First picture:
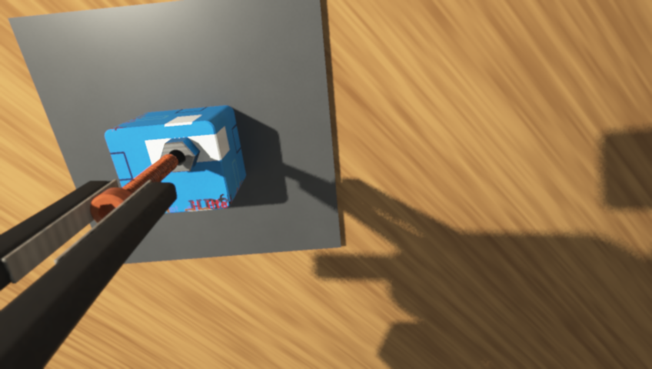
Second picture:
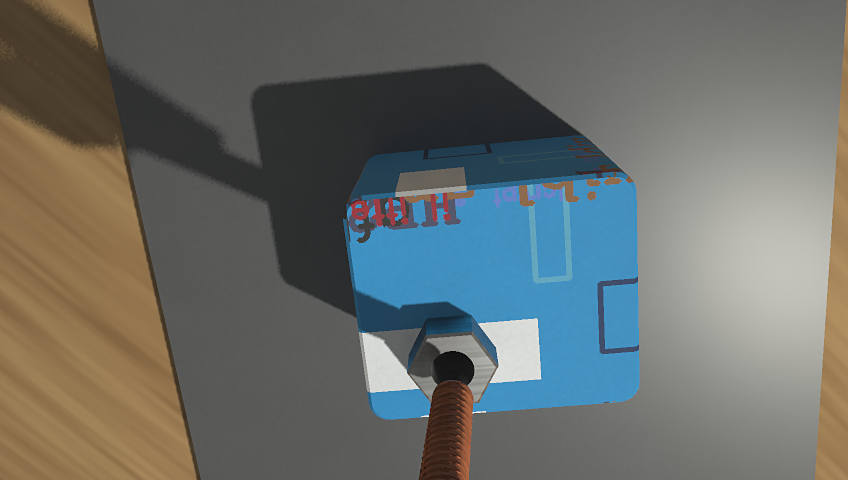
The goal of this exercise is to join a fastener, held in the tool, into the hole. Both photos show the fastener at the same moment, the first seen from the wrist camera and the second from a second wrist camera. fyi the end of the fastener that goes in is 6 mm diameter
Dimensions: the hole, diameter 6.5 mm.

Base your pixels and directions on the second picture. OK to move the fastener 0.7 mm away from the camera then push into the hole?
No. That move goes the wrong way. Tilt the fastener's tail end 4° right and 3° toward the camera, pivoting on its tip. Shift the fastener 0.7 mm toward the camera. Then guide it straight in.
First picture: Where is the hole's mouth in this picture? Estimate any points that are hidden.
(177, 157)
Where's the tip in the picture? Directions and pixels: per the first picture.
(170, 161)
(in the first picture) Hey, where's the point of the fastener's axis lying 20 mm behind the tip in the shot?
(148, 179)
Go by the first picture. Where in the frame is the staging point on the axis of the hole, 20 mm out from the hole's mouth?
(153, 177)
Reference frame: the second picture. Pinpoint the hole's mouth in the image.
(452, 370)
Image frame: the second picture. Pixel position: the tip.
(452, 396)
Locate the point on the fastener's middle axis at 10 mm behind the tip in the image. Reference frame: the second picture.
(448, 439)
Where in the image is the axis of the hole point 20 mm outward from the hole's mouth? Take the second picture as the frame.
(454, 447)
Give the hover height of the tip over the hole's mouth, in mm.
6.4
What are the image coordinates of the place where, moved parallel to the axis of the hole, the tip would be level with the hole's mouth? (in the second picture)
(452, 375)
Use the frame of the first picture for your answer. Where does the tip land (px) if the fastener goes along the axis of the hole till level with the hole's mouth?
(176, 155)
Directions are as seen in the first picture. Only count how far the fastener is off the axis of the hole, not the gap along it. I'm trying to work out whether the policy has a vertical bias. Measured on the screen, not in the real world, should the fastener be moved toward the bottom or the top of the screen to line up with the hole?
Bottom
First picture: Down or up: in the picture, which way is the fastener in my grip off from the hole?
up
